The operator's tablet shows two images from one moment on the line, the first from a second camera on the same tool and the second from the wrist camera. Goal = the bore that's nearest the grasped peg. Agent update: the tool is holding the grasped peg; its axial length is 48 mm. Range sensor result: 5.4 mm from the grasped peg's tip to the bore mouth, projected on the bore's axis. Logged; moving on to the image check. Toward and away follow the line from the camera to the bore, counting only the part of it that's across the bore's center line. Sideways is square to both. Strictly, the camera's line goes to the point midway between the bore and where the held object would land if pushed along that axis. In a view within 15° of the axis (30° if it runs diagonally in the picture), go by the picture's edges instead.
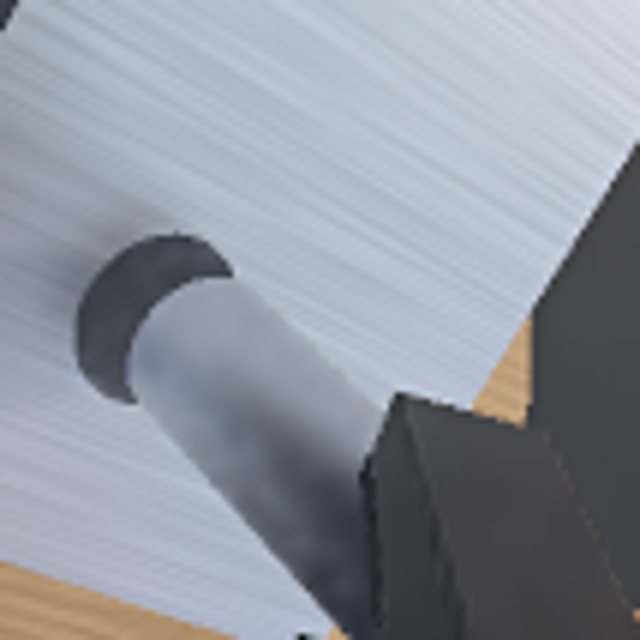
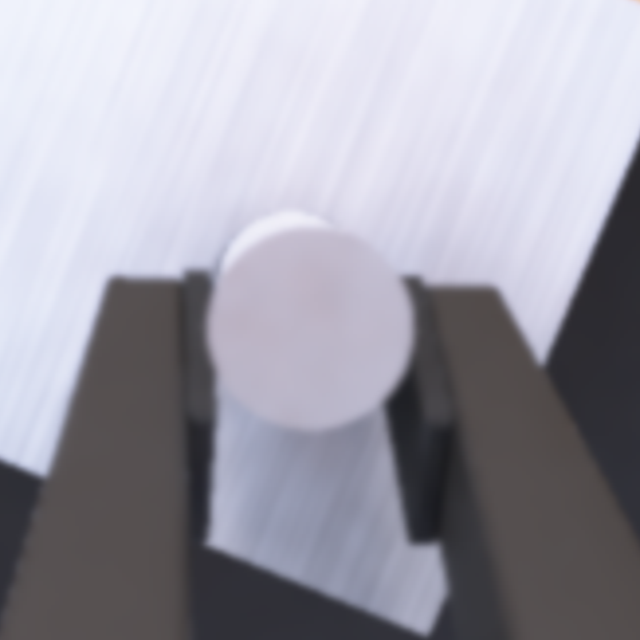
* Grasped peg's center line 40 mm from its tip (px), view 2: (306, 318)
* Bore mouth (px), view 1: (157, 321)
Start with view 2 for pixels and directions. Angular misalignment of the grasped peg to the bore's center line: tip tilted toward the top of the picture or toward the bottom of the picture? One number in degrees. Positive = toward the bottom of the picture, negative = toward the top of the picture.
0
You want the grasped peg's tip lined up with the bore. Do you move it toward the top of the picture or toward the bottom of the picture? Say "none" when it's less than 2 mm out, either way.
none
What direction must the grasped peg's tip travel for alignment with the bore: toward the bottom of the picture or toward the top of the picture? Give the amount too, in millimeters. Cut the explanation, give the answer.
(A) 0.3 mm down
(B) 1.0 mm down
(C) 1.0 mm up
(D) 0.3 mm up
B
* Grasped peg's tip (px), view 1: (201, 351)
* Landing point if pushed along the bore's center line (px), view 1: (168, 321)
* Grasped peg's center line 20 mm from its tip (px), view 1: (332, 486)
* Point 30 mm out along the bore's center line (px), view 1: (359, 504)
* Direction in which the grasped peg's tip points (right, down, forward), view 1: [-0.50, -0.54, 0.68]
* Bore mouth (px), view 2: (292, 292)
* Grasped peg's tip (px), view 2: (291, 284)
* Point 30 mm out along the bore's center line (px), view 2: (280, 316)
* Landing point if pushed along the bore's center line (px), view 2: (293, 281)
